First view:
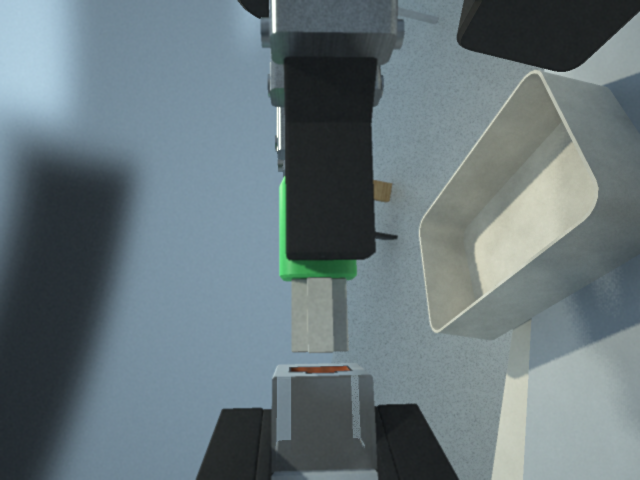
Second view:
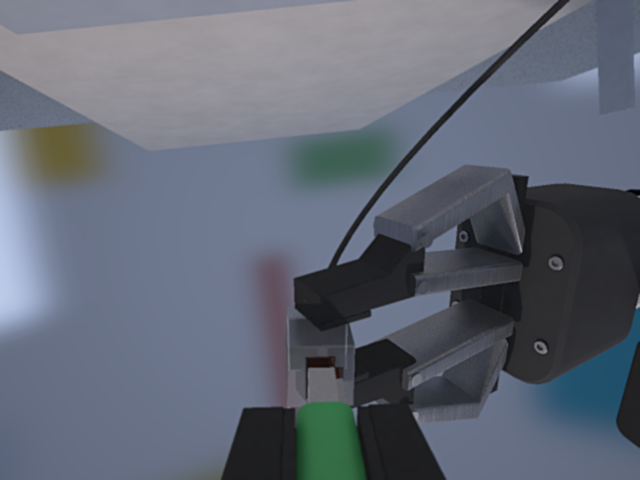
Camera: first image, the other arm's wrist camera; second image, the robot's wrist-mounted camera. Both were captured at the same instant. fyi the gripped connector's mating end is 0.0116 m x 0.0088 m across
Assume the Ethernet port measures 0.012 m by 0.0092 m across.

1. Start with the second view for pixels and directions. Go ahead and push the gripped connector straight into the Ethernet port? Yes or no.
Yes. It's lined up and straight, so push it straight in.
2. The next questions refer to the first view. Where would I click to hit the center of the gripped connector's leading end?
[319, 350]
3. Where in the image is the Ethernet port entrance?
[319, 369]
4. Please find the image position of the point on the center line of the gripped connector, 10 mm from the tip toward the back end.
[318, 302]
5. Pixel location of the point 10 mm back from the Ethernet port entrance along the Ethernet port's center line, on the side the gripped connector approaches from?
[318, 320]
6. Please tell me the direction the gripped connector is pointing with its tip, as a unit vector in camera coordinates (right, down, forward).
[0.02, 0.98, -0.20]
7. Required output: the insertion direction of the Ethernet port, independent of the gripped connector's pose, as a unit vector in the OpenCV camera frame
[0.02, 0.98, -0.20]
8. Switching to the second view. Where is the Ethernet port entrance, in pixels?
[320, 377]
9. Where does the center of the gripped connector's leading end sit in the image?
[321, 386]
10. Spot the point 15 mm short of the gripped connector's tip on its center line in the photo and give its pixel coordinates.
[324, 431]
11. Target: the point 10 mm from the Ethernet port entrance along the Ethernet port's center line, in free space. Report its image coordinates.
[322, 403]
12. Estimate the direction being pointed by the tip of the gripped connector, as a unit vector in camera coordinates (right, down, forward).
[-0.03, -0.27, 0.96]
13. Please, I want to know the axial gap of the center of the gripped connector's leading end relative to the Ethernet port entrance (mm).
3.7
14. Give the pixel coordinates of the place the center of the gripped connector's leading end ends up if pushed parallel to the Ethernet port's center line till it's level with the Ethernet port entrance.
[320, 377]
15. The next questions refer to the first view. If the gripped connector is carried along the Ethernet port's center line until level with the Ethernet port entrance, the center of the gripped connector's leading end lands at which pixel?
[319, 369]
